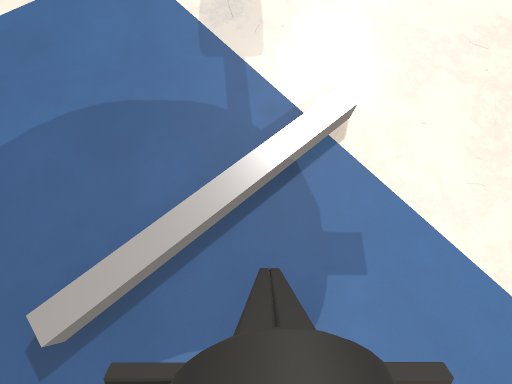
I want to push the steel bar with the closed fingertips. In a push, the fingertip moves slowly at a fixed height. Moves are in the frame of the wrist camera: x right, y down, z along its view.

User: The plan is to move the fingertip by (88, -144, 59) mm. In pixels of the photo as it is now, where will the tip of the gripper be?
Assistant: (381, 59)

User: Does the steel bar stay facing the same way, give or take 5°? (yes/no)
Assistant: yes

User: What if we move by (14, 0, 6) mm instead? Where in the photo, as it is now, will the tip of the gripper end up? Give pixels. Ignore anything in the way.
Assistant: (294, 270)
